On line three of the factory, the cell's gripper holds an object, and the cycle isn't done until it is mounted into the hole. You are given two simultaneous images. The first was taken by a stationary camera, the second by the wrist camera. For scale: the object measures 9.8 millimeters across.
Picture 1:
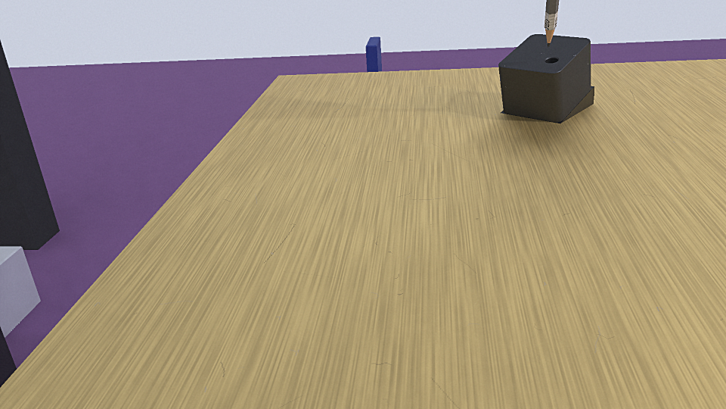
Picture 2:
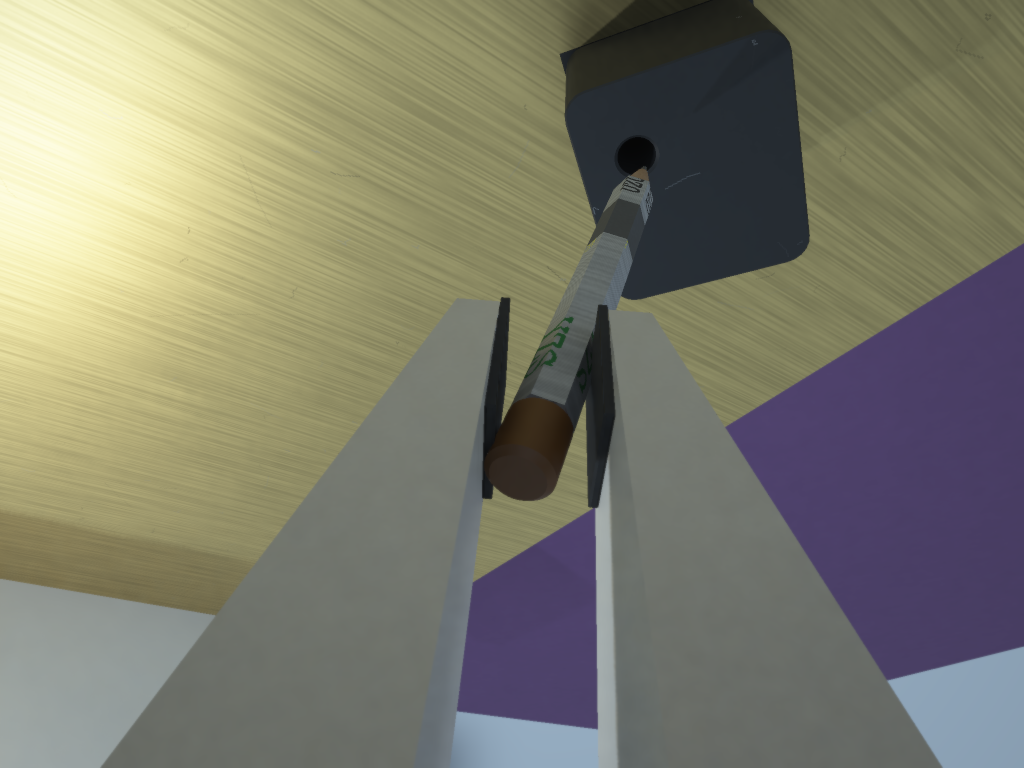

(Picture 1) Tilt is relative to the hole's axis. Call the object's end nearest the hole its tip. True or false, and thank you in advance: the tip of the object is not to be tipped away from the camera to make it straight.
True

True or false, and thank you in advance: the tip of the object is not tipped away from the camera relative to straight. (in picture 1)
False

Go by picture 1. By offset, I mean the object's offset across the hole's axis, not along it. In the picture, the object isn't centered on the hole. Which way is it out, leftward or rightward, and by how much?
Leftward, 2.0 mm

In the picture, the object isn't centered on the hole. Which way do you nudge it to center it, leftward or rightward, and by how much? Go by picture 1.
Rightward, 2.0 mm

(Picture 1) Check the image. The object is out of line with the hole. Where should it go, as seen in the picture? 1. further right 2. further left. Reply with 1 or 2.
1

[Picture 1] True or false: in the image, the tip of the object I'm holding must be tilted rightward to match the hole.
True

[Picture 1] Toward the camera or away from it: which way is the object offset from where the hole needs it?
Toward
